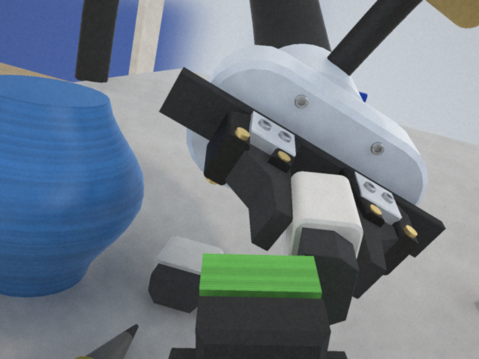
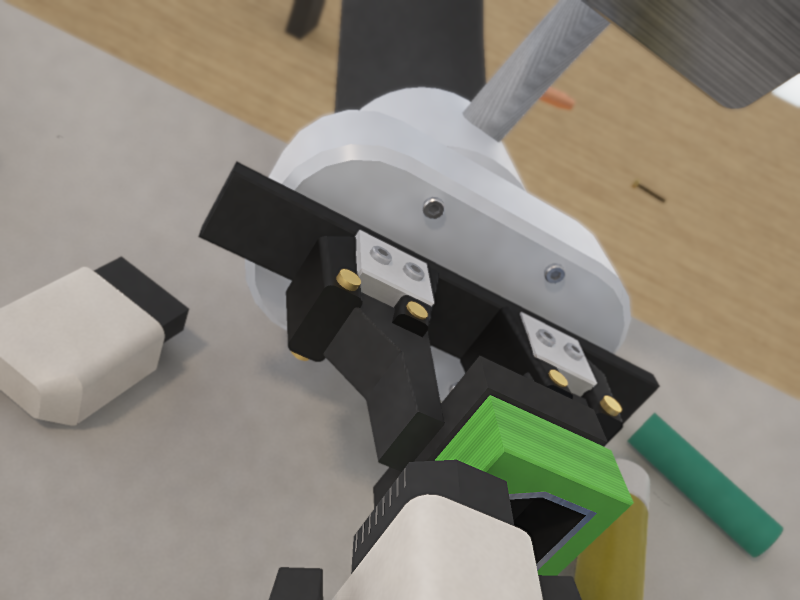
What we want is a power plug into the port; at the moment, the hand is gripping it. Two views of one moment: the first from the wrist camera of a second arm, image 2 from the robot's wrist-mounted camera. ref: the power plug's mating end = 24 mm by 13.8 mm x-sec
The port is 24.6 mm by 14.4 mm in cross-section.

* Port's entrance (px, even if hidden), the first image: [254, 310]
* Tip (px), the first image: [324, 294]
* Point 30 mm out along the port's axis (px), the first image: [250, 236]
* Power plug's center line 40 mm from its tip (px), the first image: [313, 206]
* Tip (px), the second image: [421, 515]
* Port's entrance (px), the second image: [502, 548]
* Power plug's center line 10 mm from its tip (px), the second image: [423, 571]
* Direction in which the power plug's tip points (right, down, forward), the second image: [0.00, -0.50, 0.87]
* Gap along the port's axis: 3 mm
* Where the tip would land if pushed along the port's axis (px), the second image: [420, 500]
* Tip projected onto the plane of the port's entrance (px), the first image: [326, 302]

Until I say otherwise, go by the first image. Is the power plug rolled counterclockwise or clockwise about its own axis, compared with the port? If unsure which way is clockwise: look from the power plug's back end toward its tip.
Counterclockwise

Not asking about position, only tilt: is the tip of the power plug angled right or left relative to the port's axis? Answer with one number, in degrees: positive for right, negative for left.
-4

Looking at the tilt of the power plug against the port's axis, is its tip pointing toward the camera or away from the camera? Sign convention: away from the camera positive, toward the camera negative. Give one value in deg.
-1

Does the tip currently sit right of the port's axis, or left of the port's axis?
Right

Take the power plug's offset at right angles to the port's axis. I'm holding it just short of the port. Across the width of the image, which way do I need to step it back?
To the left.

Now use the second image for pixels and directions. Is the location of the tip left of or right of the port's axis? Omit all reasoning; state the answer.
Left

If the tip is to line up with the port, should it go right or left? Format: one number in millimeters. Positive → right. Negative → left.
+11
